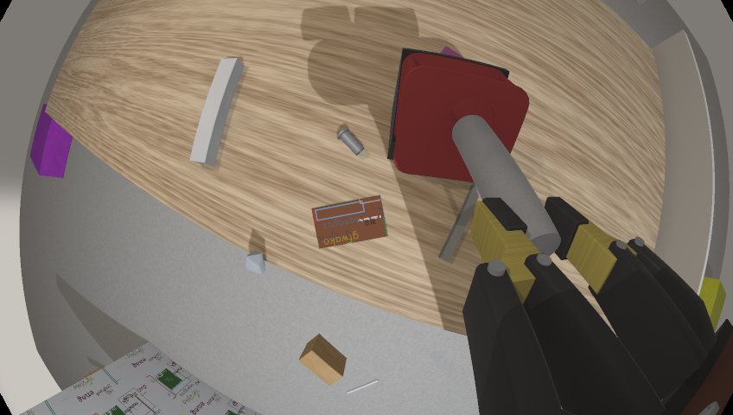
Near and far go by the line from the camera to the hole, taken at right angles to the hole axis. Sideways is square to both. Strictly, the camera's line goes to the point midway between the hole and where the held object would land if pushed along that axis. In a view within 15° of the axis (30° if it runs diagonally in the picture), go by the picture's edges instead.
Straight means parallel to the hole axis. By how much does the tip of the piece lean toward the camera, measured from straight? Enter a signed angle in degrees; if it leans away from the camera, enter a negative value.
5°

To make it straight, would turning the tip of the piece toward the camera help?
No

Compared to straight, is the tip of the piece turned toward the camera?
Yes

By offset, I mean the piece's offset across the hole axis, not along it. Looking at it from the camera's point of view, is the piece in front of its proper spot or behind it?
behind

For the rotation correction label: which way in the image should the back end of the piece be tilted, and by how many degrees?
Left, 4°

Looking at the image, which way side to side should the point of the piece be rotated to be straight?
Right

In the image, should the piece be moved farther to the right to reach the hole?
Yes

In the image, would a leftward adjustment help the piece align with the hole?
No
